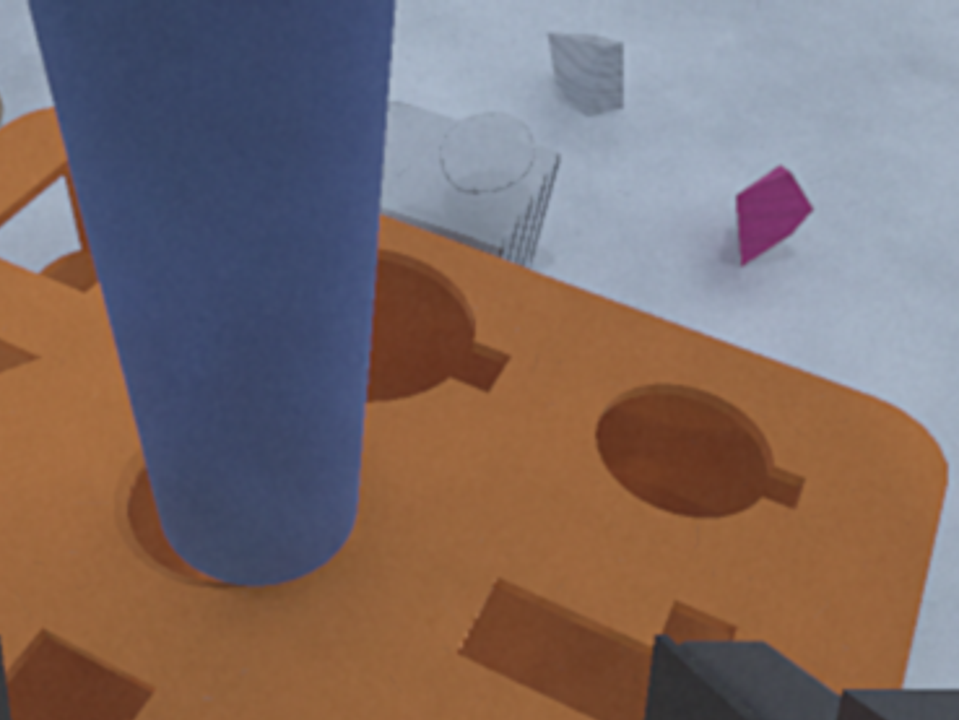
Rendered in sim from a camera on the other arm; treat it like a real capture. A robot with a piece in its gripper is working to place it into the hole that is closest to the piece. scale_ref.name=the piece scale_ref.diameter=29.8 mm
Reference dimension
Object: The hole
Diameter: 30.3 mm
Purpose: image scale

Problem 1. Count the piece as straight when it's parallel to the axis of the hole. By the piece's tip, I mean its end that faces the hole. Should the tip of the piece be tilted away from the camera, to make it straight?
No
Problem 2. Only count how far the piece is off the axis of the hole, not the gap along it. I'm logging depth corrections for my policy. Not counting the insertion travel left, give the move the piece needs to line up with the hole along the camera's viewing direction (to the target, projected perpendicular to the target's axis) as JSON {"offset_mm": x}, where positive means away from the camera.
{"offset_mm": 4.2}
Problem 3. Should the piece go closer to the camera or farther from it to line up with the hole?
Farther
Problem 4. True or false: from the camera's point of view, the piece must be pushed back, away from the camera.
True
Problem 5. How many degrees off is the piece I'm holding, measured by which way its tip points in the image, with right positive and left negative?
2°
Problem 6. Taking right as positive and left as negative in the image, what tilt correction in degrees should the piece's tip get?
-2°
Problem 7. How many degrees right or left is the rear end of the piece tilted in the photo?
2° left.
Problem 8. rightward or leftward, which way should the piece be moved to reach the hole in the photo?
leftward
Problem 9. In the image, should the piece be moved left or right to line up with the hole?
Left
